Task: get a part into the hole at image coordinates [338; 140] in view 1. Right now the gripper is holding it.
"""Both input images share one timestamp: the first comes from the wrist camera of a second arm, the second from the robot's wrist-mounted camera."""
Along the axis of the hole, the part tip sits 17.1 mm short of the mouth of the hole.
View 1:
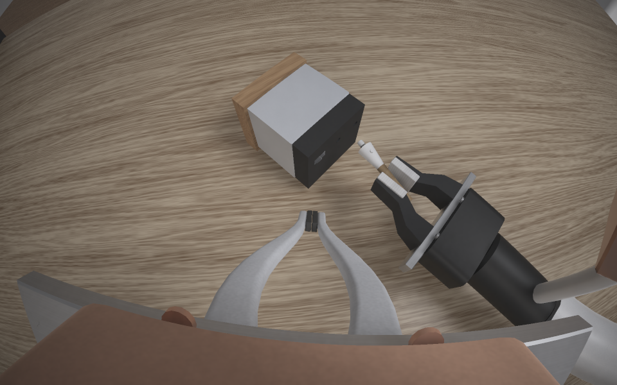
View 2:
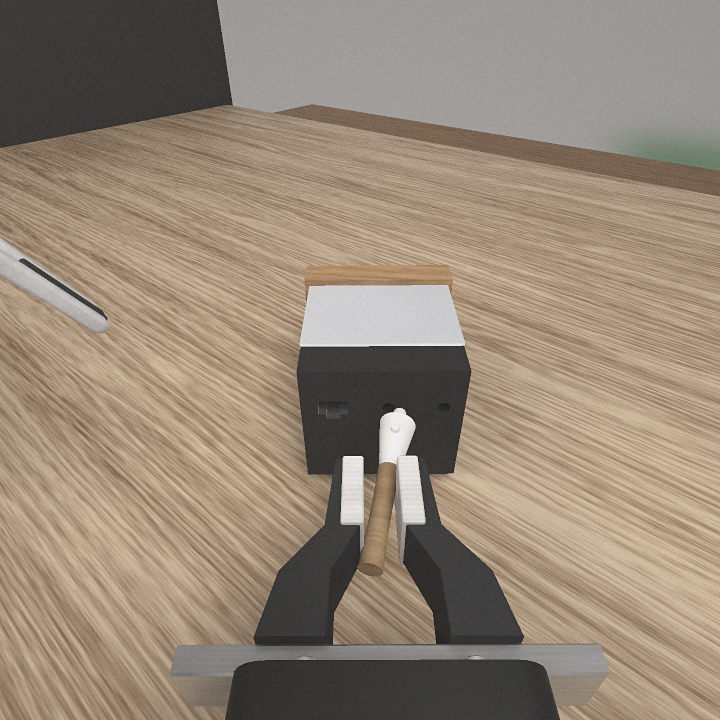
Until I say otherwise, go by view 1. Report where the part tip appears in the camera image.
(359,141)
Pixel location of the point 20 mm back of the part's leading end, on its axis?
(376,161)
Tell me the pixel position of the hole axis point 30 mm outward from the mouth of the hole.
(367,162)
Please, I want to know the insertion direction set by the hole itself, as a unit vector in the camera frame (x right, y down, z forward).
[-0.73, -0.64, 0.24]
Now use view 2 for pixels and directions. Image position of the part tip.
(400,411)
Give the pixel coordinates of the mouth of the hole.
(388,407)
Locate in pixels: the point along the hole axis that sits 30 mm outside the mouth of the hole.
(392,466)
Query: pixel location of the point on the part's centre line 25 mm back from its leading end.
(389,468)
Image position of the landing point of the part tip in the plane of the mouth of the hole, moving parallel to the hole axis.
(397,380)
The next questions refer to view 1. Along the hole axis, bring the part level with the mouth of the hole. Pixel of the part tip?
(342,128)
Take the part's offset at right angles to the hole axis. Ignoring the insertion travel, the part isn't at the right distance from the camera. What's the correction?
Move it farther from the camera.
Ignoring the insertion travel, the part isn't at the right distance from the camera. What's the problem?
It's too close to the camera.
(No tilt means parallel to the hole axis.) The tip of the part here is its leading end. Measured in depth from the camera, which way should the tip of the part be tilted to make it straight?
Toward the camera
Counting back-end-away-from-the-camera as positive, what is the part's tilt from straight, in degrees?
-3 degrees
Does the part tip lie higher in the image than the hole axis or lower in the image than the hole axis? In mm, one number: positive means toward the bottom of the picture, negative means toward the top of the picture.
-9.3
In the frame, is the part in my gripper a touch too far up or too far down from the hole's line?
up
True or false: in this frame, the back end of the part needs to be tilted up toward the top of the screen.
True
